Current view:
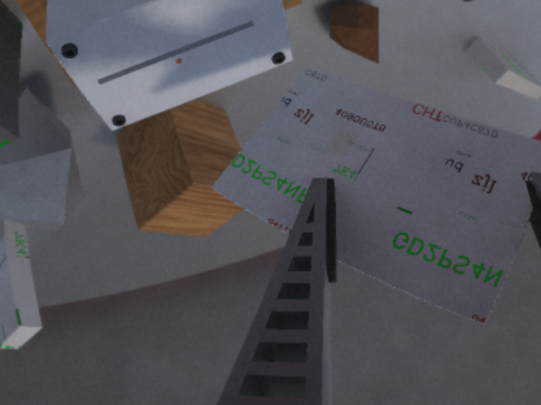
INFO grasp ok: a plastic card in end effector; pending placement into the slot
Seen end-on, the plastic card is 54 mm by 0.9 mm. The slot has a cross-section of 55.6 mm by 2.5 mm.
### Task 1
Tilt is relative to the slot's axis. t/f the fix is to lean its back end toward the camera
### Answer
false
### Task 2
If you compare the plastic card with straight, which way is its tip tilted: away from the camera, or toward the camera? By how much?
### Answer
Away from the camera, 13 degrees
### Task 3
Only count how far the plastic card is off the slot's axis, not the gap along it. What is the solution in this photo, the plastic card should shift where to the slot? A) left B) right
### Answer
A
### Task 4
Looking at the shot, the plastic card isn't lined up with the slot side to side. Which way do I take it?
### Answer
Left
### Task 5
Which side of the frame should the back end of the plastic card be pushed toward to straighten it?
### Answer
Left
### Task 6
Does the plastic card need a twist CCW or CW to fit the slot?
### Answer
It needs a 3° twist CW.
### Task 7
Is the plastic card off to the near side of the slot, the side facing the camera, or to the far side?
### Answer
far
